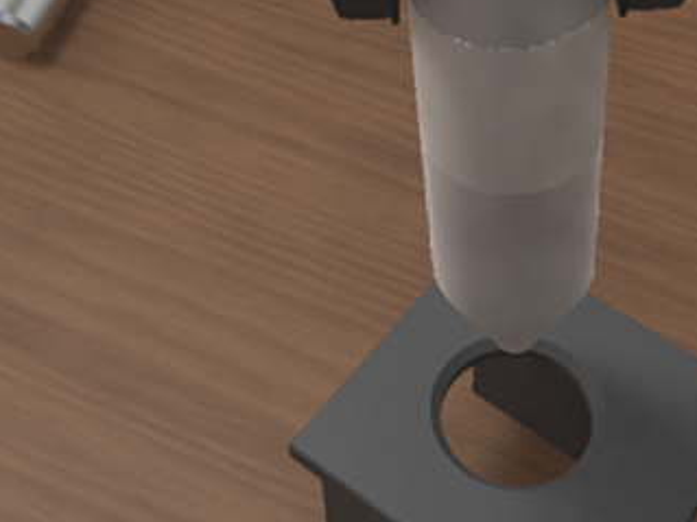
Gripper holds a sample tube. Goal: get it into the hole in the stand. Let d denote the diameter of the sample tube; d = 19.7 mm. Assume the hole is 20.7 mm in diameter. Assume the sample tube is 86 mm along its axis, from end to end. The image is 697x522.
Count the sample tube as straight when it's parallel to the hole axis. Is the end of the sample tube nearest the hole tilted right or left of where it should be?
right
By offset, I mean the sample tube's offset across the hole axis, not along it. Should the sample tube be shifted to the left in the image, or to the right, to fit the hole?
It should be shifted to the right.
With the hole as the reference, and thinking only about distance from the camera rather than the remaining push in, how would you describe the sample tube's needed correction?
Closer to the camera
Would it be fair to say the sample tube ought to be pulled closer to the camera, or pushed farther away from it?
pulled
